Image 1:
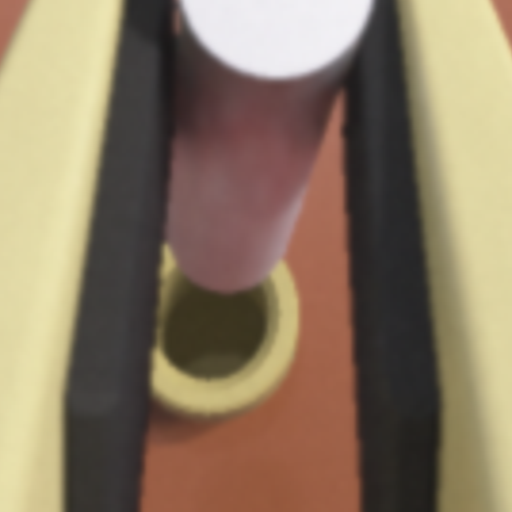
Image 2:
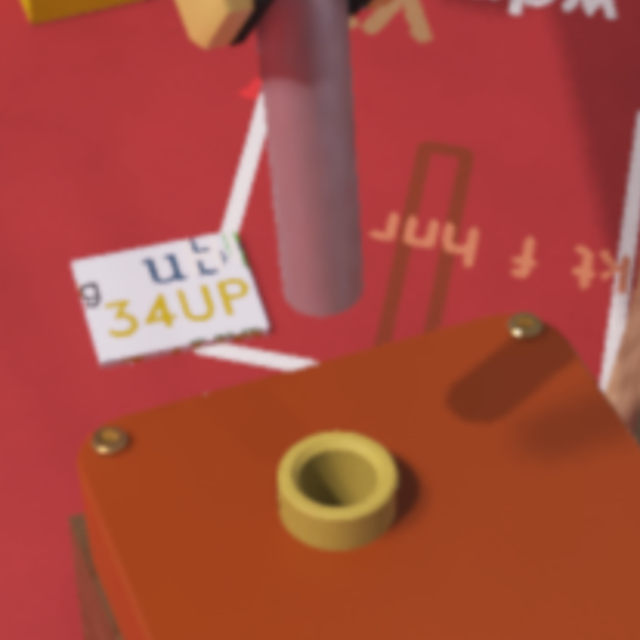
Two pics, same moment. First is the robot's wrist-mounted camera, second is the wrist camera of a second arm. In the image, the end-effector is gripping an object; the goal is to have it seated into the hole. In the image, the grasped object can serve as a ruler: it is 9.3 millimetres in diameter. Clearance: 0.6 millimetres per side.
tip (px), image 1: (227, 223)
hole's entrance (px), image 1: (209, 313)
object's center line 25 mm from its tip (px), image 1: (243, 143)
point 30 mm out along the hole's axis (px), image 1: (194, 248)
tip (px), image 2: (323, 287)
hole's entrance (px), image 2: (337, 472)
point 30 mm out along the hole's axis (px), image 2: (340, 297)
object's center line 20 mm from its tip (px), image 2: (311, 145)
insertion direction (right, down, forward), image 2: [0.02, 0.60, 0.80]
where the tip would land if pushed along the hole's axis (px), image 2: (323, 484)
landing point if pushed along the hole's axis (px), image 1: (238, 299)
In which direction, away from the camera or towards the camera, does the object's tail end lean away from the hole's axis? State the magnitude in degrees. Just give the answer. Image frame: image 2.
1 degree towards
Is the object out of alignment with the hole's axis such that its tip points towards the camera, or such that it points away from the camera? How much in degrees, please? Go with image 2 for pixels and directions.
1 degree away
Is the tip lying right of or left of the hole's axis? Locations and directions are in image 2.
left
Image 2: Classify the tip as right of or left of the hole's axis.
left
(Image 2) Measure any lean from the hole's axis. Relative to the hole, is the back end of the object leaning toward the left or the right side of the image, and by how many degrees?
Toward the left side, 4 degrees
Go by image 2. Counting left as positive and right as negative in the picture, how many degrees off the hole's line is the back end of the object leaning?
4°
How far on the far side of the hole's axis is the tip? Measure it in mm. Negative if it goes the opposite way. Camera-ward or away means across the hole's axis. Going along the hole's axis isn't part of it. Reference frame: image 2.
-2
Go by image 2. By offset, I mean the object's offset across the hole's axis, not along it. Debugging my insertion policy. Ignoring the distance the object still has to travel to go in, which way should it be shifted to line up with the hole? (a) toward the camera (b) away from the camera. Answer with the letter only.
b
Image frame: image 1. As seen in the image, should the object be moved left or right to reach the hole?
Left
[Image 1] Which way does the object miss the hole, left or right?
right
